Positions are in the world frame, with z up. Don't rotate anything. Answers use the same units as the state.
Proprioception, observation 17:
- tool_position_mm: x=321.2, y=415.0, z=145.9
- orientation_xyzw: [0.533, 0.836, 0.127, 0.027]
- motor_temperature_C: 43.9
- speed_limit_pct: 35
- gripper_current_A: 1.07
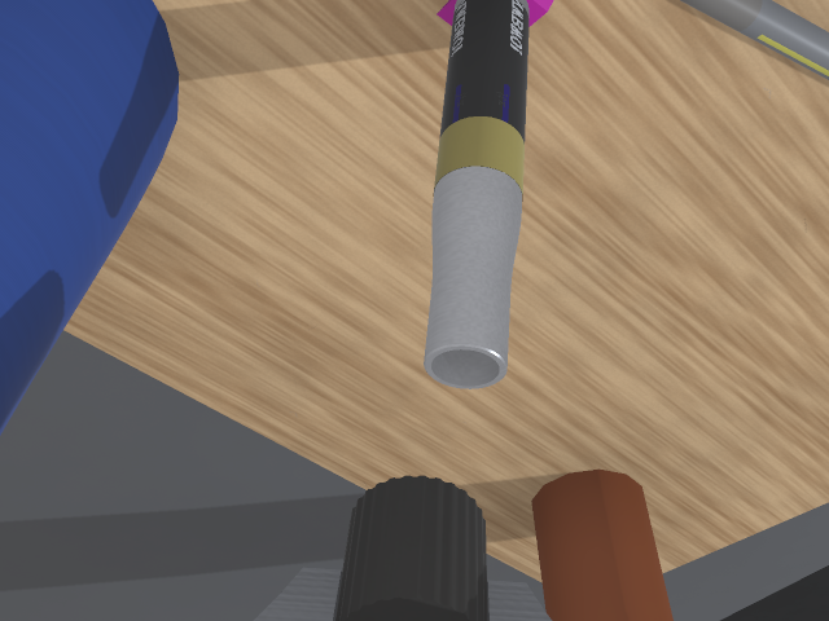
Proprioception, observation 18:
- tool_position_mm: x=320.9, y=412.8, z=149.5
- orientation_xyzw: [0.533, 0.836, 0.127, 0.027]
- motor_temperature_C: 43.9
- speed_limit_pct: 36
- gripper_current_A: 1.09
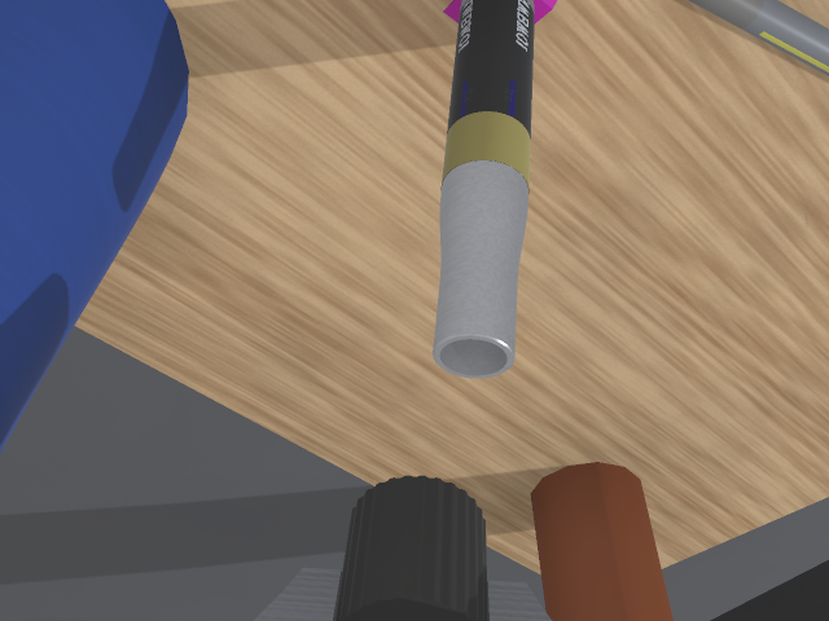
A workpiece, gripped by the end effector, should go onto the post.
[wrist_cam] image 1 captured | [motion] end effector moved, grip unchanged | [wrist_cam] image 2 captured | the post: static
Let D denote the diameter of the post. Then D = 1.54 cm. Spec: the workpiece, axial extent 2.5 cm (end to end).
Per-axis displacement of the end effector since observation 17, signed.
x=-0.3, y=-2.2, z=3.6
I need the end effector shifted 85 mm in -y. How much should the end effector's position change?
x=0.0, y=-85.0, z=0.0
